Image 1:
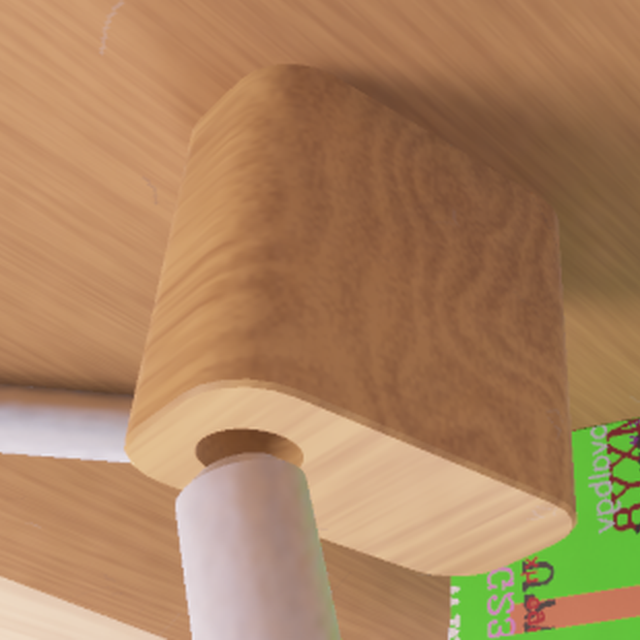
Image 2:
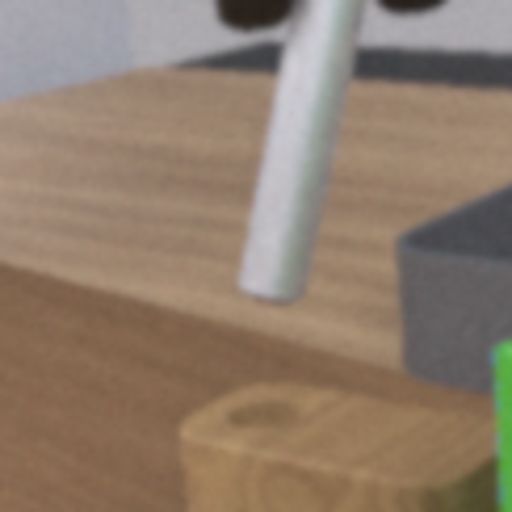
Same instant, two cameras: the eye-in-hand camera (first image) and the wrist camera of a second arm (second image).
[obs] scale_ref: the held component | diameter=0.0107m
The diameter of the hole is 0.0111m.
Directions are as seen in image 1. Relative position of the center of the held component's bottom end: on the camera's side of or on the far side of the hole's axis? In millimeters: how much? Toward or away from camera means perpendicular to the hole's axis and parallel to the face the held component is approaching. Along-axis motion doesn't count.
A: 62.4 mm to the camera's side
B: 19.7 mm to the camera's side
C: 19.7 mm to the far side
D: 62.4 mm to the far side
B

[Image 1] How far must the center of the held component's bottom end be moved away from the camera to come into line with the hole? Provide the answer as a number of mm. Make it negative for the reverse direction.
19.7

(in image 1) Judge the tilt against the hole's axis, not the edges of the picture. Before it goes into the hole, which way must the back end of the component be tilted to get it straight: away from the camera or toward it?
The back end must be tilted 4° away from the camera.

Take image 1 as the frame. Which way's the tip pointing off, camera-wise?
Away from the camera.

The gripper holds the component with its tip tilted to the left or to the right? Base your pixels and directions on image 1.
The tip is tilted to the left.

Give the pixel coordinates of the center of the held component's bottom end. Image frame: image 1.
(239, 477)

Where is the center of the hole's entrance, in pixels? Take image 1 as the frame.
(249, 455)

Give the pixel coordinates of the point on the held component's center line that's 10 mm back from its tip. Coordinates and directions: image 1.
(258, 592)

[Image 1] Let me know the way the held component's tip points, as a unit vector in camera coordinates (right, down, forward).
[-0.28, -0.70, 0.65]

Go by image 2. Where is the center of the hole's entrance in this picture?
(264, 414)

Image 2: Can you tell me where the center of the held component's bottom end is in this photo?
(269, 298)

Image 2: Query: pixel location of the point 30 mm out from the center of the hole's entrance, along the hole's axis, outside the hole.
(245, 222)

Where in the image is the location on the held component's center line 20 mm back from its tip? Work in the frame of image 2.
(294, 176)

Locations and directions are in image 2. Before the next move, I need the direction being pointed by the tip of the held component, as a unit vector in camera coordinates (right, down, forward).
[-0.18, 0.94, 0.30]

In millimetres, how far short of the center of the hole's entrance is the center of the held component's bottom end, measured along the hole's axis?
12.1 mm

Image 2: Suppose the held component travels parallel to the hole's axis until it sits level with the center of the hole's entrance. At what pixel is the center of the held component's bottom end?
(276, 369)

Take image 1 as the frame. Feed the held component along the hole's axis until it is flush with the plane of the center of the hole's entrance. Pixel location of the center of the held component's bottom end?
(257, 352)
